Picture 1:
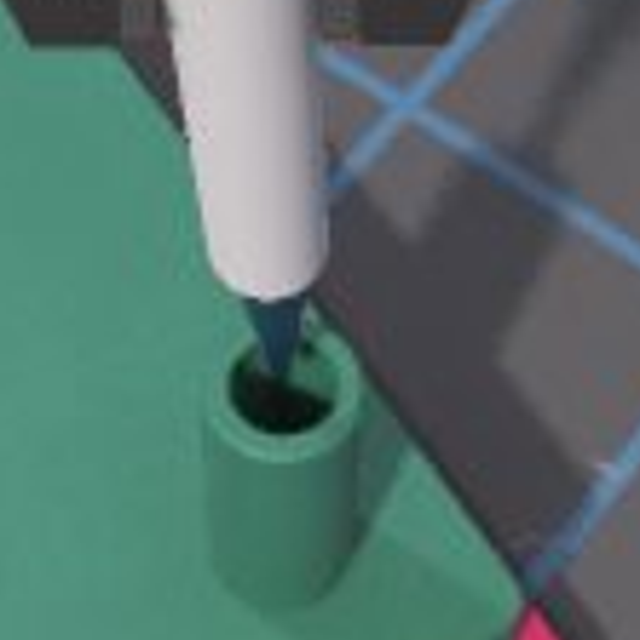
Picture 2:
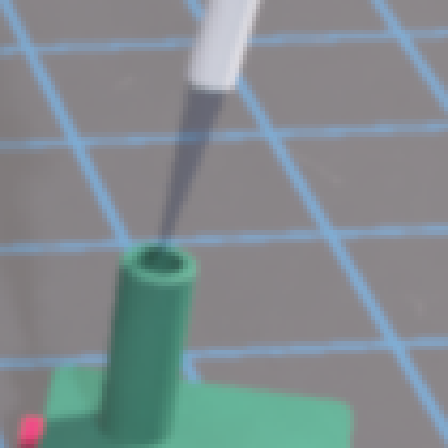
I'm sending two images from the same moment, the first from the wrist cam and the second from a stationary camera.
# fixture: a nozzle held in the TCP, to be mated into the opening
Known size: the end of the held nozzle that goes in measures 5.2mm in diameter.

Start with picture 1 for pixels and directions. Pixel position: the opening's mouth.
x=283, y=385
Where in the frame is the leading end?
x=282, y=374
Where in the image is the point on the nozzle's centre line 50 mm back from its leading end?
x=250, y=80
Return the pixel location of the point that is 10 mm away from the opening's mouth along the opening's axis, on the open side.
x=285, y=316
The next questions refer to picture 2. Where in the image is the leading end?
x=160, y=252
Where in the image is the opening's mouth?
x=158, y=261
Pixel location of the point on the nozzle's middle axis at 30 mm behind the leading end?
x=217, y=52
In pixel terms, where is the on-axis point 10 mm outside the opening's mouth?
x=167, y=198
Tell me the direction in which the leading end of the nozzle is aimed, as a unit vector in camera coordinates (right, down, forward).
[-0.18, 0.82, 0.54]
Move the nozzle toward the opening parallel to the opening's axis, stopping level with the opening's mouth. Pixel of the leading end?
x=159, y=261
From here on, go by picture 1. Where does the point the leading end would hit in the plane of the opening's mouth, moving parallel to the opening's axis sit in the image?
x=281, y=384
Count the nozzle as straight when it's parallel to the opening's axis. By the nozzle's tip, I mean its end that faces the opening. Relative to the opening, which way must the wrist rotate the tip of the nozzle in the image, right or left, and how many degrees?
Left, 2 degrees
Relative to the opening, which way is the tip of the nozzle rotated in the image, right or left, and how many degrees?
Right, 2 degrees
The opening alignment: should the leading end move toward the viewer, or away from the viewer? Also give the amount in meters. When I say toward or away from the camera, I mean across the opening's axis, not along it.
toward, 0.0001 m
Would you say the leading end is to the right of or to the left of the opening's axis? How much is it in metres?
left, 0.0001 m
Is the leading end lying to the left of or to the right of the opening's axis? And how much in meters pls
left, 0.0001 m
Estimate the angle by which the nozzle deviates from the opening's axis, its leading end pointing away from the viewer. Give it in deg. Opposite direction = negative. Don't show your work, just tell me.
10
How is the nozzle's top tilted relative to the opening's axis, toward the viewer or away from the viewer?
toward
